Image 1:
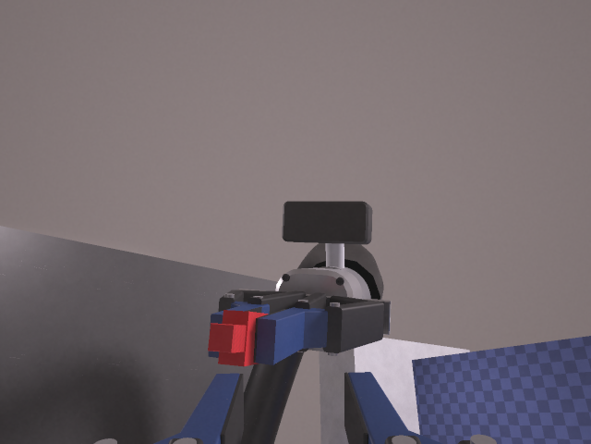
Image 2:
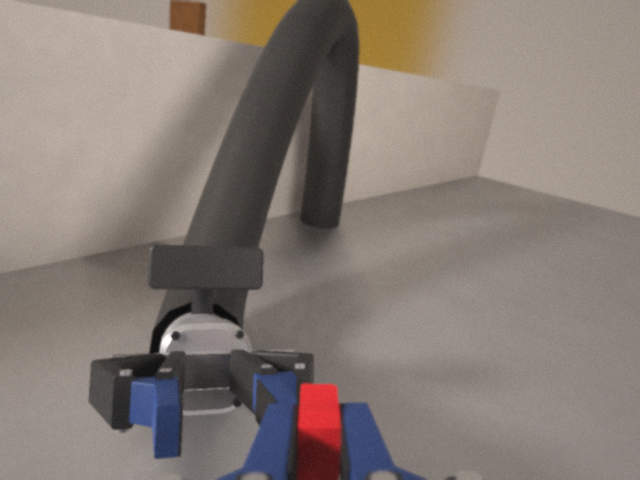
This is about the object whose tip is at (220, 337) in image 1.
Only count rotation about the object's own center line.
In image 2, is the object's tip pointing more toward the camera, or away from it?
away
